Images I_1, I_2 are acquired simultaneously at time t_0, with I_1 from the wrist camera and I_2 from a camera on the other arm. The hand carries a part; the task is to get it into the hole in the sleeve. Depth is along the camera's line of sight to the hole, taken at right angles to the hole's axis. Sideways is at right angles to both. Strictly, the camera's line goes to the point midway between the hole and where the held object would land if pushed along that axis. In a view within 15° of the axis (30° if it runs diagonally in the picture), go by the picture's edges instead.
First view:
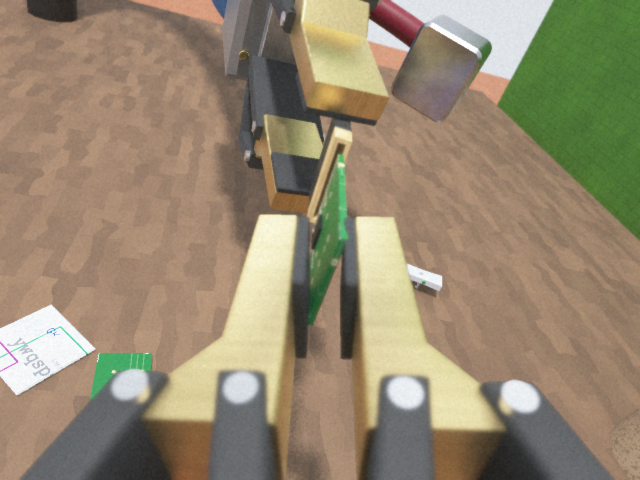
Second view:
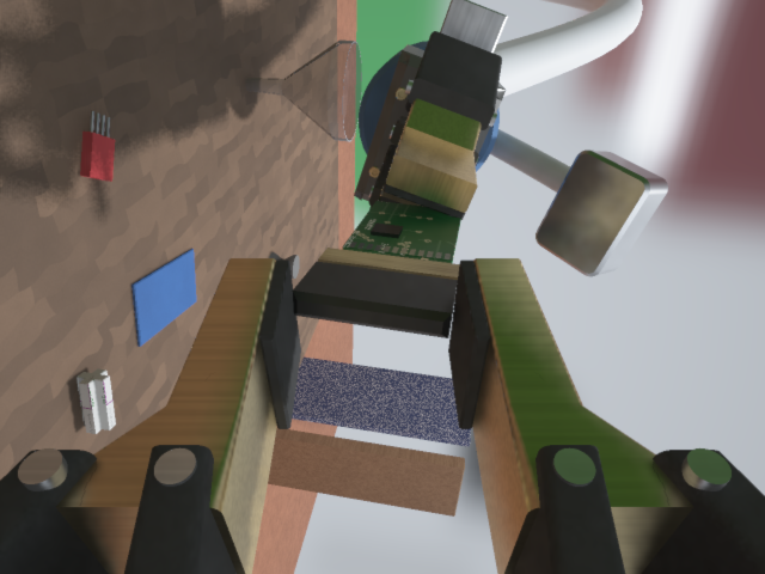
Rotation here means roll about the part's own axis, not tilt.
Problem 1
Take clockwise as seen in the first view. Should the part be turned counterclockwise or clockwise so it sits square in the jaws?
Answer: counterclockwise

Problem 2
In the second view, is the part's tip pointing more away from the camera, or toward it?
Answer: toward
